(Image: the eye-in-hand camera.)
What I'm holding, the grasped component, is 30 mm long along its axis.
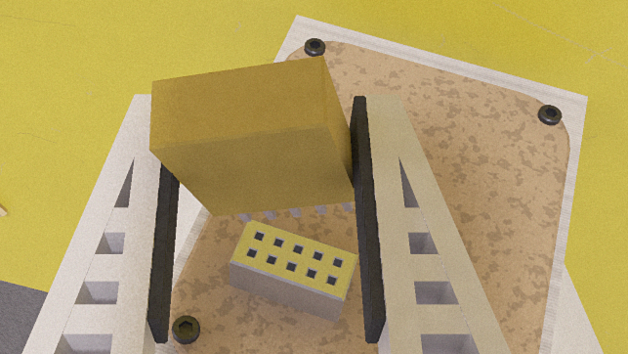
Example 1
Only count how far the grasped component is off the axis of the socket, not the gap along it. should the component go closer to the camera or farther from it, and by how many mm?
farther from the camera, 4.8 mm

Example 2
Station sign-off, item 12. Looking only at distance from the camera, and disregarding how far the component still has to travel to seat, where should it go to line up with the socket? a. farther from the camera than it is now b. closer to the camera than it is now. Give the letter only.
a

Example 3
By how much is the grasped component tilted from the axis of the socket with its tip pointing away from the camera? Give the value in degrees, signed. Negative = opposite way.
14.7

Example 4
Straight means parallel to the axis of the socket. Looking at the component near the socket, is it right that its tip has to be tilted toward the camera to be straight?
Yes

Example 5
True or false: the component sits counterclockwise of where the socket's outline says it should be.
True.

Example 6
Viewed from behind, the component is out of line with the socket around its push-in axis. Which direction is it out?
Counterclockwise

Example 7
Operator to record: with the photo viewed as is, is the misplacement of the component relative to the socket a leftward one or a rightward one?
Leftward

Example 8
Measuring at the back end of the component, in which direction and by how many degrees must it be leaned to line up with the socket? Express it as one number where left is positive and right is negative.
-14.3°

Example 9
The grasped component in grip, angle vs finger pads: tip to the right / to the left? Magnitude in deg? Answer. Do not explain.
14.1° right
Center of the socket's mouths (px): (294, 257)
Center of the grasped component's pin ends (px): (296, 201)
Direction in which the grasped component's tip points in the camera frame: [0.24, 0.39, 0.89]
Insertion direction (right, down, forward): [-0.04, 0.59, 0.81]
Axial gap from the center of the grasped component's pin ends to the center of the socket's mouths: 24.6 mm
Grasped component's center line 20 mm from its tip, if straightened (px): (308, 107)
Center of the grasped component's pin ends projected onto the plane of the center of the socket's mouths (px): (286, 282)
